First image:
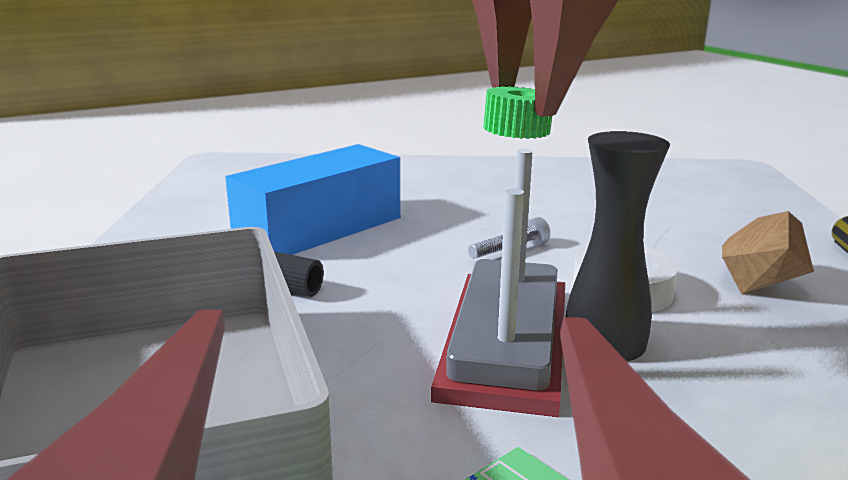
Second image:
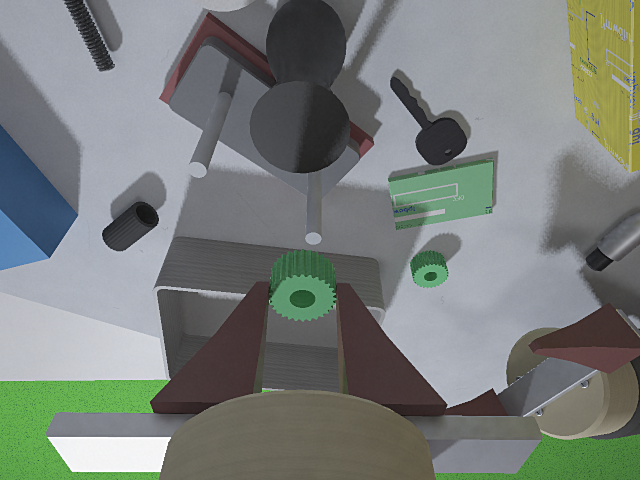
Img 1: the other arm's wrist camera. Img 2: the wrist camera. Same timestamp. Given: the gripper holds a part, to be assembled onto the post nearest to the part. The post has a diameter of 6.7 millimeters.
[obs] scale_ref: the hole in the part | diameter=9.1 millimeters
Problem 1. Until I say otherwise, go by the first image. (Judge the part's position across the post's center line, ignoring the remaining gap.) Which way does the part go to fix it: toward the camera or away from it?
Toward the camera, 3.9 mm.
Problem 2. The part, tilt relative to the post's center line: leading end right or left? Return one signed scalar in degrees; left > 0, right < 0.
3
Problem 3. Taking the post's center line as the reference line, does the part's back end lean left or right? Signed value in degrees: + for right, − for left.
3
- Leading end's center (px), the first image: (516, 130)
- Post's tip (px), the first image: (514, 191)
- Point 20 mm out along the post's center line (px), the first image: (517, 136)
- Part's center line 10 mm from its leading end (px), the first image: (519, 101)
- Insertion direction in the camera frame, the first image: [-0.01, 0.92, 0.39]
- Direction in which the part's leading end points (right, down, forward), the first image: [-0.06, 0.92, 0.38]
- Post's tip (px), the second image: (313, 238)
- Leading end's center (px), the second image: (303, 273)
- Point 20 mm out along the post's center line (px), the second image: (312, 274)
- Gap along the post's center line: 21.3 mm
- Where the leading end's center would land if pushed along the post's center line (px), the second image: (304, 235)
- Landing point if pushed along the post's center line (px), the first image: (513, 187)
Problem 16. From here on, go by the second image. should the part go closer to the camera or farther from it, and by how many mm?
farther from the camera, 1.7 mm
